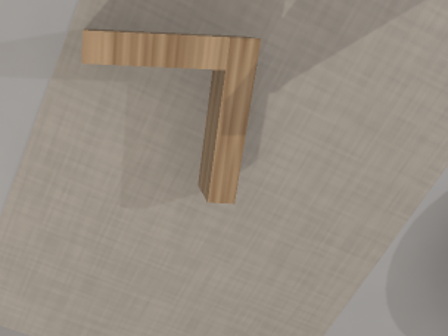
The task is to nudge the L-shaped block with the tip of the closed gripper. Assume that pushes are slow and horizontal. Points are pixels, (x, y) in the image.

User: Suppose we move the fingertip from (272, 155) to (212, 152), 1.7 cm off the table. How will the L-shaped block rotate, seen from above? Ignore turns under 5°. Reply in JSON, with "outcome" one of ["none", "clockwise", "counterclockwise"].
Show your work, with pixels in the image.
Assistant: In the image, it goes mostly left.
The center of mass is at (193, 88).
The push's line passes below the center of mass.
Pushing left, below the center of mass, turns it clockwise.
Answer: {"outcome": "clockwise"}
